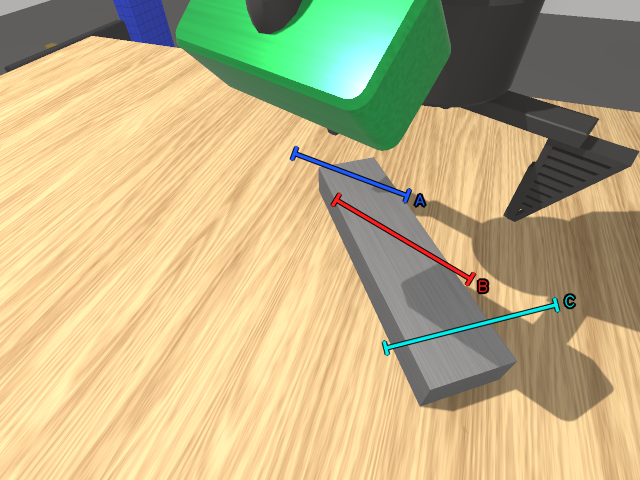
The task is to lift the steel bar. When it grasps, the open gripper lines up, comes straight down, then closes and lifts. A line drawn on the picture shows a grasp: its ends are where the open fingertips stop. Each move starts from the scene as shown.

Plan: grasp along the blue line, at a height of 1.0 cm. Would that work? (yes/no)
no

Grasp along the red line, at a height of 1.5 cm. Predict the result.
A finger hits the steel bar on the way in.
